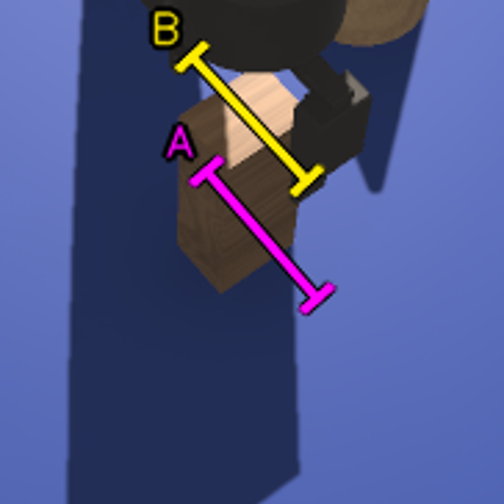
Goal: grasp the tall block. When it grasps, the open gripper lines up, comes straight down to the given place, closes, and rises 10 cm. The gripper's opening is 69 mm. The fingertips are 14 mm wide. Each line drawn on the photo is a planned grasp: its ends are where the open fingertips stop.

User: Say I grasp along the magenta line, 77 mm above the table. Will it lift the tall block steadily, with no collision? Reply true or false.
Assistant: false
